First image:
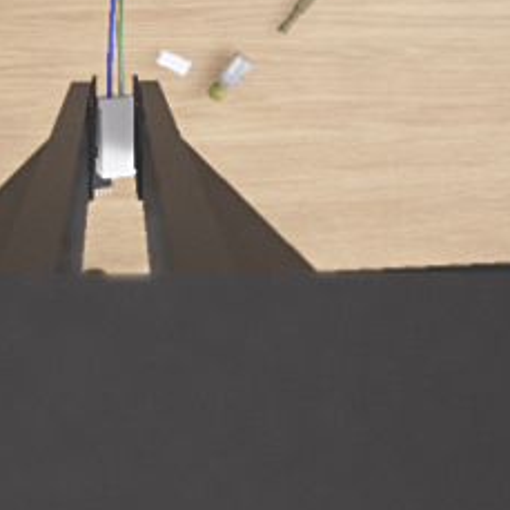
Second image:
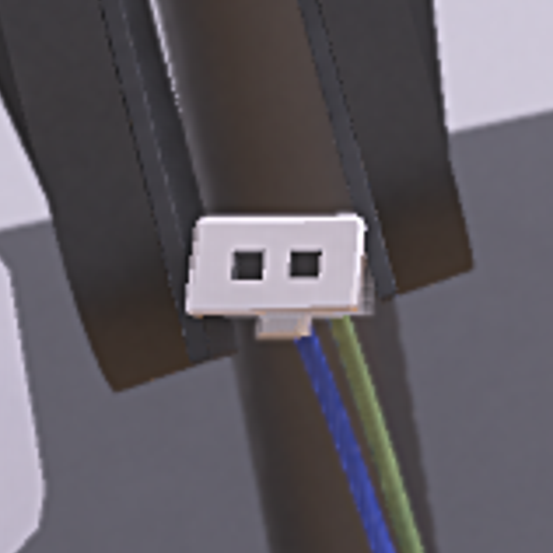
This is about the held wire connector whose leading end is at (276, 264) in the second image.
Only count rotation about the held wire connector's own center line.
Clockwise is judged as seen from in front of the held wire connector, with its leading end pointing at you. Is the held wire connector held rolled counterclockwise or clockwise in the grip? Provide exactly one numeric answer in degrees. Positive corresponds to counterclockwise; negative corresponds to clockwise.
-19
